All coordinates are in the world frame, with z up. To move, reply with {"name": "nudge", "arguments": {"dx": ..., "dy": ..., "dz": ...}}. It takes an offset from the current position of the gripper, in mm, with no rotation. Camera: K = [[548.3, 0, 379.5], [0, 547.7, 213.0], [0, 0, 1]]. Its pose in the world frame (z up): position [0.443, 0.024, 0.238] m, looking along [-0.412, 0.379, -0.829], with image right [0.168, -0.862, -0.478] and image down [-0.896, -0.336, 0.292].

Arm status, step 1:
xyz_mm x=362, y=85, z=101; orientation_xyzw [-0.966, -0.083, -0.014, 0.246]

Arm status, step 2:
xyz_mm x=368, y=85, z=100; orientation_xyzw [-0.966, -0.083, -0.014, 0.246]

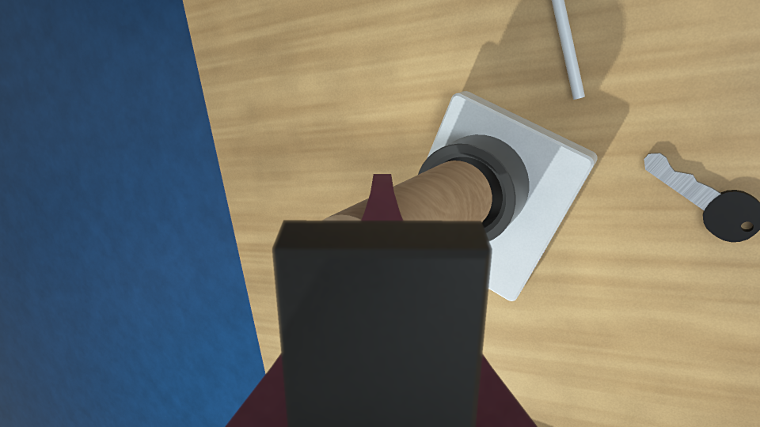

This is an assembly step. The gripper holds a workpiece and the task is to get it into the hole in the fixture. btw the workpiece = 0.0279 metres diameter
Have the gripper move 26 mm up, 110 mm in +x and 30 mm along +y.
{"name": "nudge", "arguments": {"dx": 110, "dy": 30, "dz": 26}}
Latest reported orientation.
[-0.966, -0.083, -0.014, 0.246]
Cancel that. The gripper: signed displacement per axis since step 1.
x=6, y=0, z=-1
